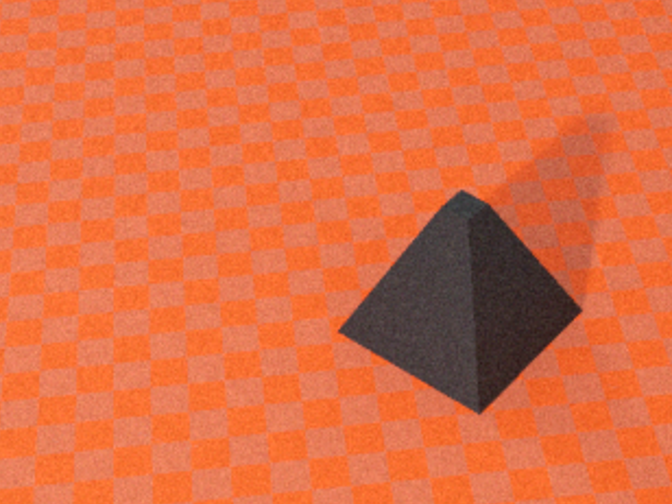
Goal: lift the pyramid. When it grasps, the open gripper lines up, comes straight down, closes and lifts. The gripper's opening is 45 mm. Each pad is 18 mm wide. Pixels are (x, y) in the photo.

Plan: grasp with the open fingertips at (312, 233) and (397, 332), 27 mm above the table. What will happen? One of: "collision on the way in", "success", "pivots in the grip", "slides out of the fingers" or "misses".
misses
